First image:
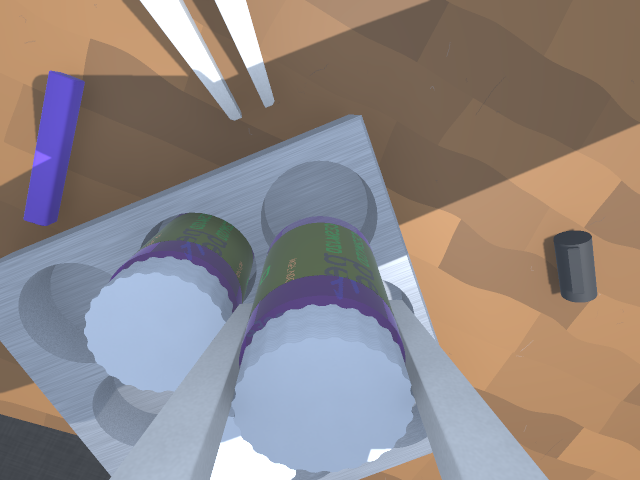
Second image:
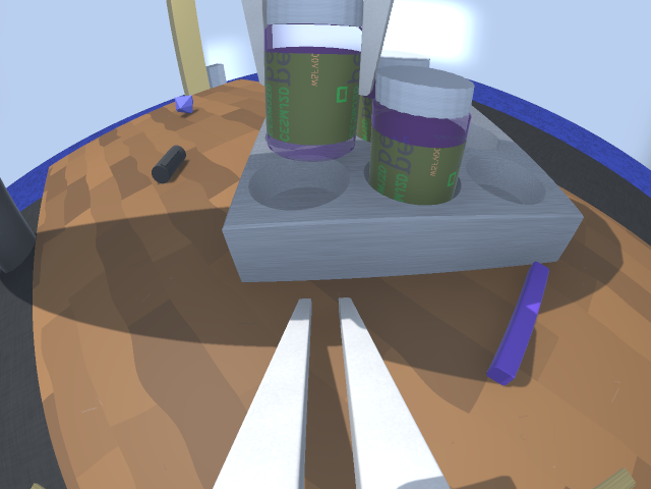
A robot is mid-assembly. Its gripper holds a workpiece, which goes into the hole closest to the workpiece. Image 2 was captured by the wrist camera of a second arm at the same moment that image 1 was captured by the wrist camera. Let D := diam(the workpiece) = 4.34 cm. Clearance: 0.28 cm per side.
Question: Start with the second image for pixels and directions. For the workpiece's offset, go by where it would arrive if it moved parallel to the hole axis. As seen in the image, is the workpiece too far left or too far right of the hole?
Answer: Too far right
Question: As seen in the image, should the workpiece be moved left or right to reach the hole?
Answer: Left
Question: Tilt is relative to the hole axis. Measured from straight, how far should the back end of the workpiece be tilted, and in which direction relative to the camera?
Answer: 2°, toward the camera
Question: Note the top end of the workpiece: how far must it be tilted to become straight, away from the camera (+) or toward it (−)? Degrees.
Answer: -2°
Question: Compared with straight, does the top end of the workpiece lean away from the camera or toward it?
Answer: away
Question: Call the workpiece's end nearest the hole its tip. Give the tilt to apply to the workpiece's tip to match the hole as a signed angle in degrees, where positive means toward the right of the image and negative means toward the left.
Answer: +5°
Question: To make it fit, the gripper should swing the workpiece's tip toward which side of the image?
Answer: Right
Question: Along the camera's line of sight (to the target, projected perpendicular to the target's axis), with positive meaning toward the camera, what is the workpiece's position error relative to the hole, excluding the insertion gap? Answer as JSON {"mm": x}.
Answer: {"mm": -14}
